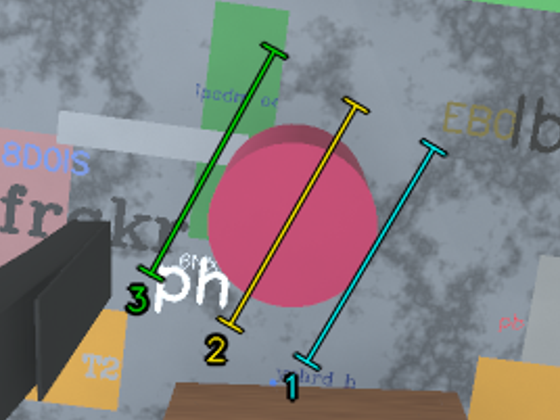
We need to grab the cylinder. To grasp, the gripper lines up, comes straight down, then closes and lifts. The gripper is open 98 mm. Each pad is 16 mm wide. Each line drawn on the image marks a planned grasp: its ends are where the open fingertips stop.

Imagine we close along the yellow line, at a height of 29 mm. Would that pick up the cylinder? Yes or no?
Yes
